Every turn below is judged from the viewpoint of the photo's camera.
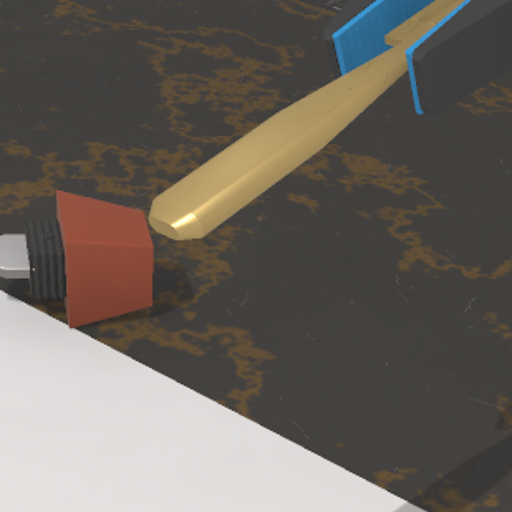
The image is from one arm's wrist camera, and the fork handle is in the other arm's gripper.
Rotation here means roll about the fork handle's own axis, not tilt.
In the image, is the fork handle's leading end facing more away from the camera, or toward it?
toward
